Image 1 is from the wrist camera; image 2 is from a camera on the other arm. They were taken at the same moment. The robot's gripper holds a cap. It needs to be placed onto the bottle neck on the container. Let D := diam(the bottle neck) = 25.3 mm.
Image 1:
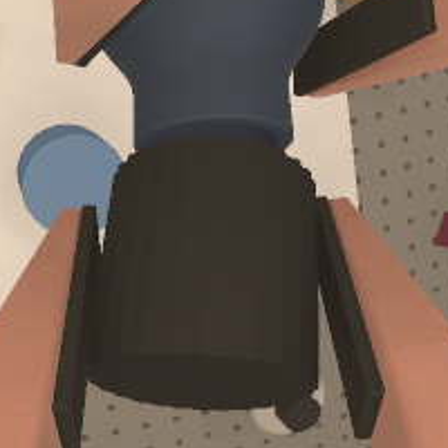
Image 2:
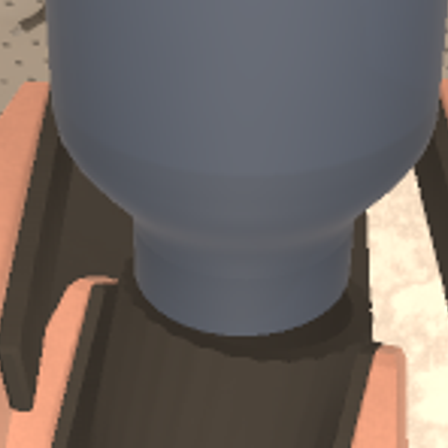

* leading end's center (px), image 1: (214, 191)
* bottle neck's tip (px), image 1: (213, 147)
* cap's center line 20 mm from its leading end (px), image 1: (206, 309)
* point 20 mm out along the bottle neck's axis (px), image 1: (219, 272)
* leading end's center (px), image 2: (249, 291)
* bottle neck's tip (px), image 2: (242, 268)
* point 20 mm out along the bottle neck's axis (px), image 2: (239, 379)
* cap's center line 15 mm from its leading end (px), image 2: (225, 382)
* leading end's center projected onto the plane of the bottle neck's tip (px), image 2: (250, 253)
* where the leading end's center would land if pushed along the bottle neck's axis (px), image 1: (212, 153)
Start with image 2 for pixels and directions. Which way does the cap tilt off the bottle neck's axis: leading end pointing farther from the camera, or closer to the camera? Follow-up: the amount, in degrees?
11° farther
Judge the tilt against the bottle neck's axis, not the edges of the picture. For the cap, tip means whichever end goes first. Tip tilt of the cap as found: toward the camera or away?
As found, the tip is tilted 11° away from the camera.
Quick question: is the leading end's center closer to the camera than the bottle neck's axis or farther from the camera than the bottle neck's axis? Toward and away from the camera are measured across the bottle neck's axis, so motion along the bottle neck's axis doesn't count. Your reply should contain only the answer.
farther
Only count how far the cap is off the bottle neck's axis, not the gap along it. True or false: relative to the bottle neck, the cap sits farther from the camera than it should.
True
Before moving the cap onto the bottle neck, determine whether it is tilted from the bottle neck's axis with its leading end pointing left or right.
right
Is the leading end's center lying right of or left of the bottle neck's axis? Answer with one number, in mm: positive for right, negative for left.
0.9
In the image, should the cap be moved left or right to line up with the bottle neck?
Left
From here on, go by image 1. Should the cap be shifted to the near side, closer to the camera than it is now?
Yes
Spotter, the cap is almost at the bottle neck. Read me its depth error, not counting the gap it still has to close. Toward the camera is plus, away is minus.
-3.1 mm
